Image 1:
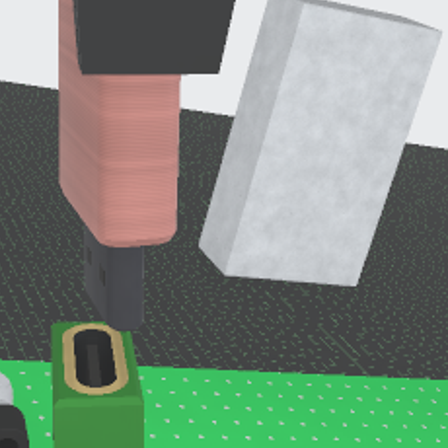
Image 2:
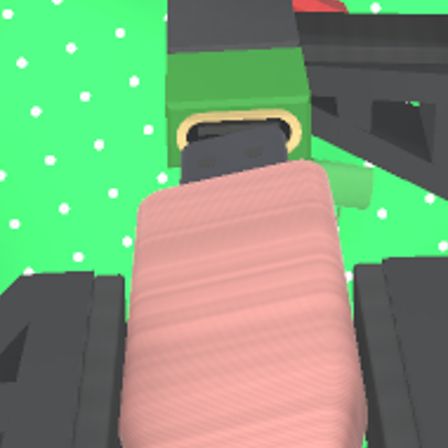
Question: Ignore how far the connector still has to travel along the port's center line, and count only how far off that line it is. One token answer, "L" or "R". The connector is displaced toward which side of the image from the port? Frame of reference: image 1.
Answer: R
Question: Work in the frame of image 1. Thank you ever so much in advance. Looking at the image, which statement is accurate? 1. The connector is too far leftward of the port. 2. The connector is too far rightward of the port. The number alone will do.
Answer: 2
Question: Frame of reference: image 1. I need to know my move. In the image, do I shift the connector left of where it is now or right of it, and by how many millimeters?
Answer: Left of it, 1.3 mm
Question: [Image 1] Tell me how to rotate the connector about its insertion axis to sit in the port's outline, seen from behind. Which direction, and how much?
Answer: Clockwise, 11 degrees
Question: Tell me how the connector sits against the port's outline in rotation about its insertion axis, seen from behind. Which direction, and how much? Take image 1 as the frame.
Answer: Counterclockwise, 11 degrees
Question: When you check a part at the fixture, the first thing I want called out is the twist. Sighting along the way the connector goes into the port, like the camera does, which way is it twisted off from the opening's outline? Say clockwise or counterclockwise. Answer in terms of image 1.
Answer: counterclockwise
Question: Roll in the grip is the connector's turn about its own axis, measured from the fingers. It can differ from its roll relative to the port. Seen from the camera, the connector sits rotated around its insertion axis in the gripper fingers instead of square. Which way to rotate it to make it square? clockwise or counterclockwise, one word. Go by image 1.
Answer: clockwise
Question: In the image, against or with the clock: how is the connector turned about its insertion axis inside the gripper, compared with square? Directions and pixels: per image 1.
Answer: against the clock
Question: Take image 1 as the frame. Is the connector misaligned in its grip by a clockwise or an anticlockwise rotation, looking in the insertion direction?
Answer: Anticlockwise
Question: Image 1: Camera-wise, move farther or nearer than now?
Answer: Nearer
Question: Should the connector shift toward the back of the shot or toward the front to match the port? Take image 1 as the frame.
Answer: Toward the front
